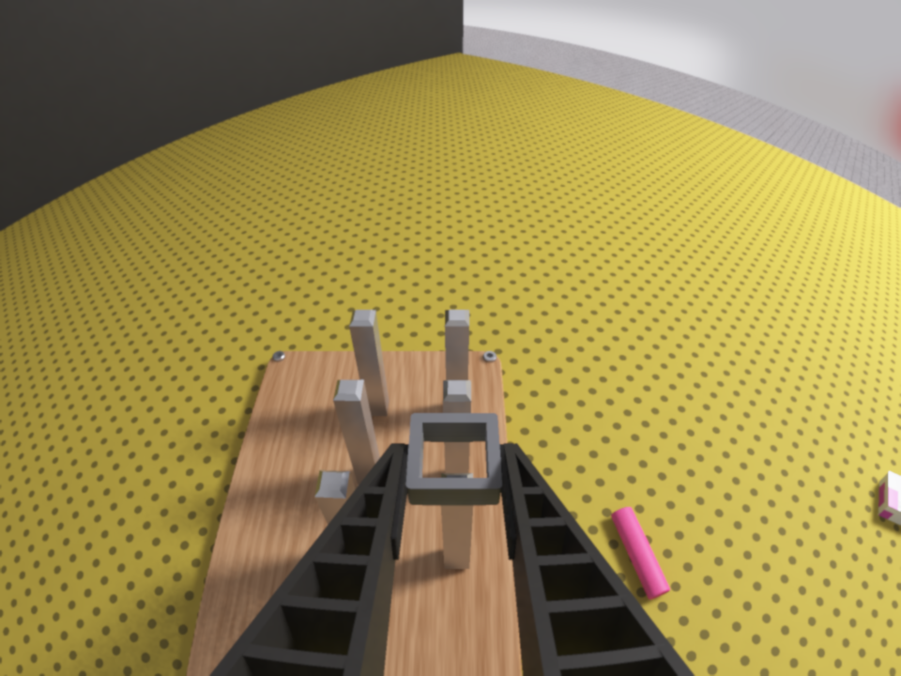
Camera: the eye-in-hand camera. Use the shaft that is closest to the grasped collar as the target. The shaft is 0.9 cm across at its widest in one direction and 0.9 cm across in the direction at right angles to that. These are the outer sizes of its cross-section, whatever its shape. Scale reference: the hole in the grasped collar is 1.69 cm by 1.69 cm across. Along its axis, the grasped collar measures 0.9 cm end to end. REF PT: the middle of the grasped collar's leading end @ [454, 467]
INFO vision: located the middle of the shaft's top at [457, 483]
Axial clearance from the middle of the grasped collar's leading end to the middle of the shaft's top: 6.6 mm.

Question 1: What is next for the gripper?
It's lined up and straight, so slide it straight on.
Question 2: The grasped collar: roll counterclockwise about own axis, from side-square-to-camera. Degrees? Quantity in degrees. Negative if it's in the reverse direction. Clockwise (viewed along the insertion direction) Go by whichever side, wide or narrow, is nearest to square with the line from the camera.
-1
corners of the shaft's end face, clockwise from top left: [446, 474], [467, 474], [467, 492], [446, 492]
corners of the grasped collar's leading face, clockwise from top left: [413, 432], [495, 432], [499, 505], [408, 505]
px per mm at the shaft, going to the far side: 3.1
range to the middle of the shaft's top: 14.2 cm
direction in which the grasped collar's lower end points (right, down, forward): [0.00, 0.72, 0.70]
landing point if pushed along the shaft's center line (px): [454, 480]
